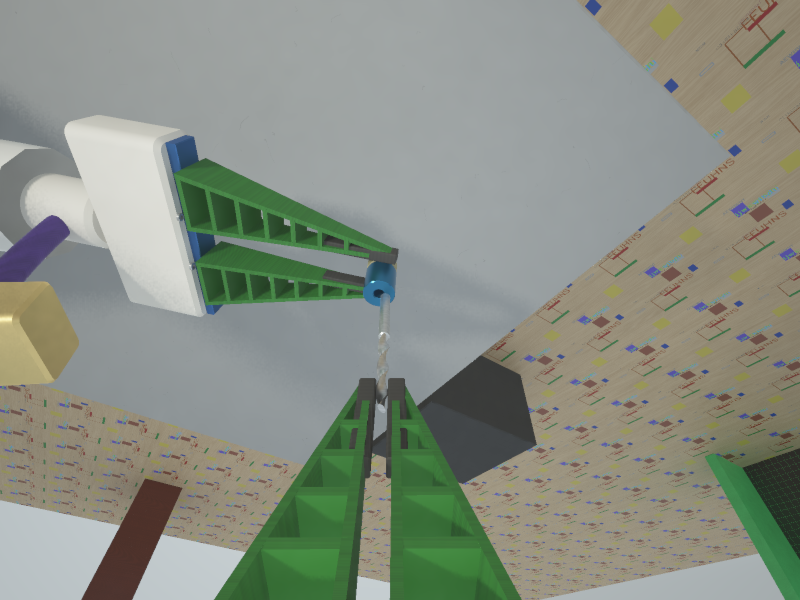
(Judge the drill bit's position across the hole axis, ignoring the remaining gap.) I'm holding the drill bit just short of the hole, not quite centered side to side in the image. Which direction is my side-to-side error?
Rightward.
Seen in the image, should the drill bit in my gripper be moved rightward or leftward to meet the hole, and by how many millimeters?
Leftward, 3.7 mm
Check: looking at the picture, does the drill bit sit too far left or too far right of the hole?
Too far right
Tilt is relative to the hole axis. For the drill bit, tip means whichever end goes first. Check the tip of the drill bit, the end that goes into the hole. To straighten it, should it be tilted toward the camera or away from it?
Toward the camera
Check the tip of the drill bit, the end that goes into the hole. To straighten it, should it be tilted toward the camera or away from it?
Toward the camera
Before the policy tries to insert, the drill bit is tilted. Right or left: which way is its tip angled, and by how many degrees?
Left, 2 degrees
